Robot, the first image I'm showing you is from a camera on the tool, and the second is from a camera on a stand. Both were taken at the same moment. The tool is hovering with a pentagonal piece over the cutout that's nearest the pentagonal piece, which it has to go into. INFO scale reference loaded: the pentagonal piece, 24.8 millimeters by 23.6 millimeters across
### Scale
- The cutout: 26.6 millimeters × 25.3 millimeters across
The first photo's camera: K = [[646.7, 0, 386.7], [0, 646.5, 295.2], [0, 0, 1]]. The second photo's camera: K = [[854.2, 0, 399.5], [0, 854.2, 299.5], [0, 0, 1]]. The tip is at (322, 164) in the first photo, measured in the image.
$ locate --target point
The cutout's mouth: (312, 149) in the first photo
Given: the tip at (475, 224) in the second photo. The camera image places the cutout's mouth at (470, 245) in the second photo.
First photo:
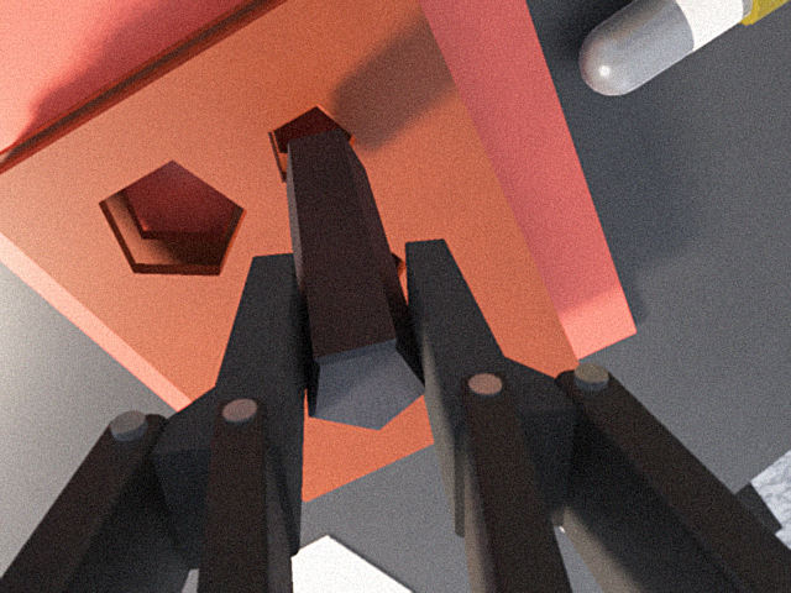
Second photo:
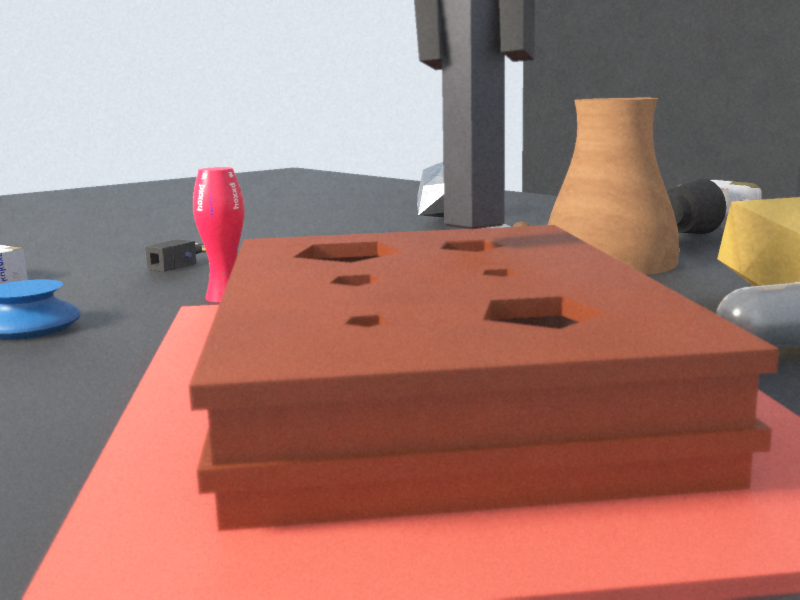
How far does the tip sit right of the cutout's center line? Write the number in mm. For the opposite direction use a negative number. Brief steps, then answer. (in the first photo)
Tip at (322, 164), cutout at (312, 149)
Gap along the axis ≈ 9.0 mm
Pushed straight in, it lands at (319, 151)
Its miss has a component of 6.5 px right
Scale that way ≈ 3.22 px/mm
Offset = 6.5 / 3.22 = 2.0 mm
Final answer: +2.0

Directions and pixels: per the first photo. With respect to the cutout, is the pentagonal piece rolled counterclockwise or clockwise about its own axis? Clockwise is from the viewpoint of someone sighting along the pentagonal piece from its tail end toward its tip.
clockwise

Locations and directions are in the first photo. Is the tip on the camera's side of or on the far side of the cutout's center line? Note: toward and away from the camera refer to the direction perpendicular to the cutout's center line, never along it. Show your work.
The first photo: tip at (322, 164), cutout at (312, 149)
The second photo: tip at (475, 224), cutout at (470, 245)
Let g be the gap along the axis, d the offset away from the first photo's camera, and s the offset to the right in the first photo
s ≈ 2.0 mm
In the first photo it looks 4.8 mm out along the axis: 0.43 g + 0.9 d - 0.01 s = 4.8
In the second photo it looks 8.6 mm out along the axis: 0.98 g - 0.18 d - 0.03 s = 8.6
Solving: g = 9.0 mm, d = 1.0 mm
Final answer: far side

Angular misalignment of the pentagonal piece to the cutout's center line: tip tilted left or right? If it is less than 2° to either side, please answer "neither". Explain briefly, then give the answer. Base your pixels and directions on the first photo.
Tip at (322, 164)
50 mm back along its center line: (341, 258)
If it were straight, that would be at (341, 258)
The difference has a component of 0.0 px right
At about 4.15 px/mm, that's 0.0 / 4.15 = 0.0 mm
Its tail end leans asin(0.0 / 50) = 0° that way
Final answer: neither
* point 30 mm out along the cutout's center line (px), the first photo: (321, 197)
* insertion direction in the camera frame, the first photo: [-0.17, -0.61, 0.77]
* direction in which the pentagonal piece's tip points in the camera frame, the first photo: [-0.17, -0.61, 0.77]
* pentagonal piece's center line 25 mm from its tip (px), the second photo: (474, 163)
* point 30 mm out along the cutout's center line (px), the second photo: (470, 173)
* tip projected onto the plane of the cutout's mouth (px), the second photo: (475, 245)
